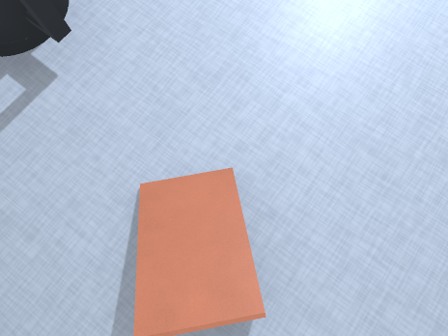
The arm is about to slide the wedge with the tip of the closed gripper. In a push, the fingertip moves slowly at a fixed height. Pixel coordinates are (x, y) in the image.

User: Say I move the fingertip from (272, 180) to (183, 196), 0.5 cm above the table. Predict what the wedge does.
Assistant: It slides, and turns counterclockwise by about 40° (seen from above).
